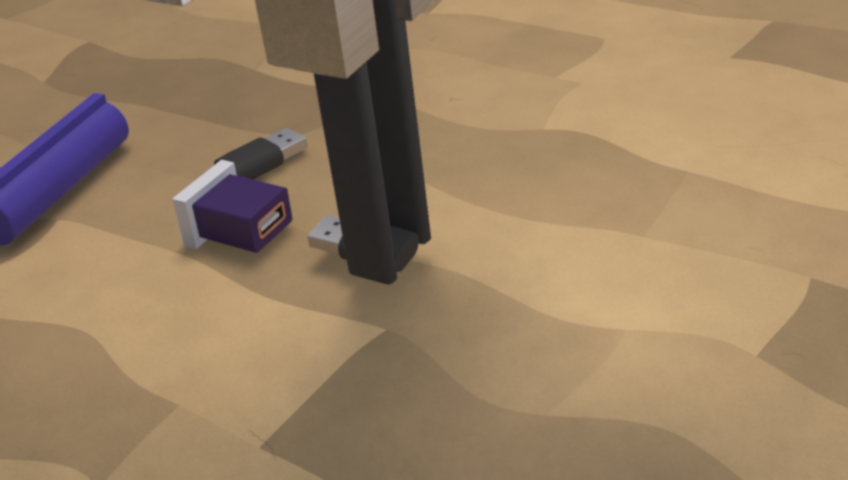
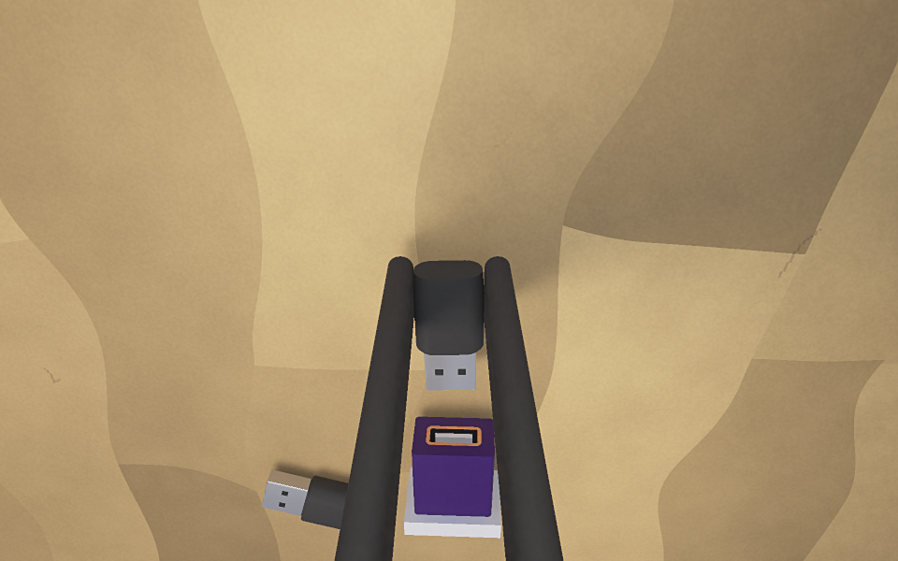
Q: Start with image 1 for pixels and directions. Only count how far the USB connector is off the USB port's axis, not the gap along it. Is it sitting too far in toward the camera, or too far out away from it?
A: Too far out away from it
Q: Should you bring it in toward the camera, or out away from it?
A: In toward the camera
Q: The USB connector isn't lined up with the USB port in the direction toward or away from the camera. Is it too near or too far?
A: Too far
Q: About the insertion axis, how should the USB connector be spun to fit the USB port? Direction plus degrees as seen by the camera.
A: CW 2.2°
